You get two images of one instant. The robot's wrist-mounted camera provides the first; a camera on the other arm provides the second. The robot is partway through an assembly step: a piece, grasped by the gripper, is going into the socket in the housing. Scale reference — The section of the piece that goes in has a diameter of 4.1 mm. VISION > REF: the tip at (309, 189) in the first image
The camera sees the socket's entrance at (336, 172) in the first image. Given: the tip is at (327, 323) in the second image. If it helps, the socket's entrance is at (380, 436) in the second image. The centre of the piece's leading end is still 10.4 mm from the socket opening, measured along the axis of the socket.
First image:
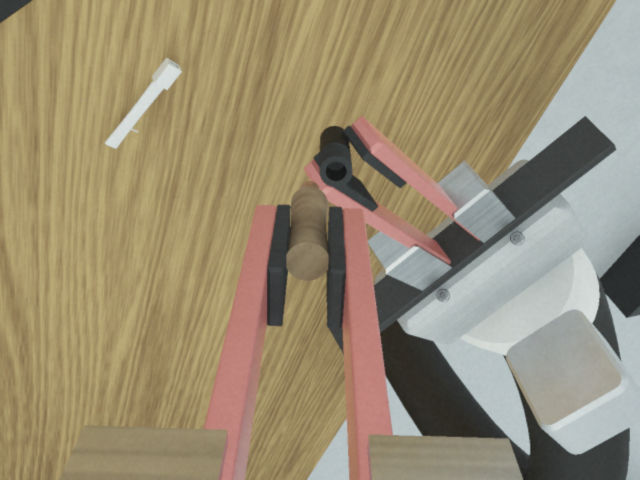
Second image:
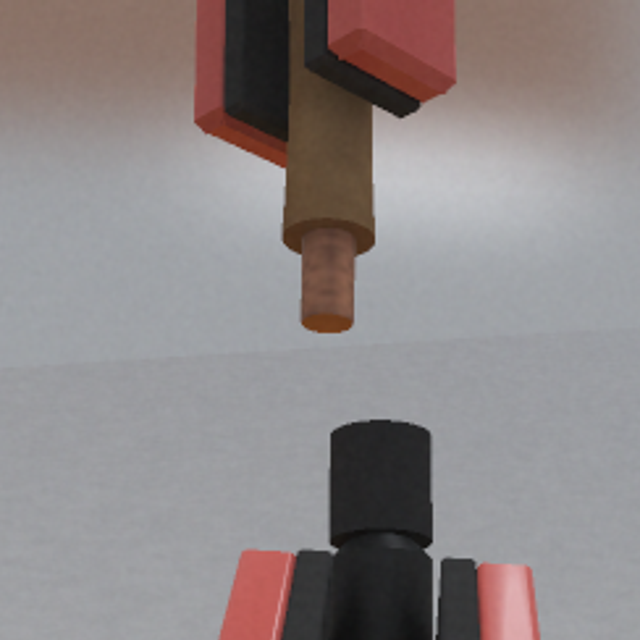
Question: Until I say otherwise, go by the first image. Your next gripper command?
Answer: Move the piece 5.7 mm right. Then push it straight in.

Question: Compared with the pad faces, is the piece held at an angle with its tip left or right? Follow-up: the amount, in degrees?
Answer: 0°
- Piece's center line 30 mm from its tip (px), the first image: (307, 259)
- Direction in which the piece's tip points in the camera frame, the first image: [-0.01, -0.45, 0.89]
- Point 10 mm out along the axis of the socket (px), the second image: (381, 309)
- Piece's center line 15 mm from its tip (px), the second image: (330, 145)
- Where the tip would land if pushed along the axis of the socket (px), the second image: (326, 453)
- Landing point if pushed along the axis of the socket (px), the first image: (310, 171)

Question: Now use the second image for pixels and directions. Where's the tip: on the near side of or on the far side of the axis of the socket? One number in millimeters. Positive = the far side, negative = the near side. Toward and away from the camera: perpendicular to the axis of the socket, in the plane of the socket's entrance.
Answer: 4.0

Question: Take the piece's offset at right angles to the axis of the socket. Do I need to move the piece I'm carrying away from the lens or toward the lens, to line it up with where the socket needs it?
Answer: I need to move it toward the lens.

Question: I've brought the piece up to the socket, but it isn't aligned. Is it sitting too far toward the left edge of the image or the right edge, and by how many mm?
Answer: The left edge, 4.1 mm
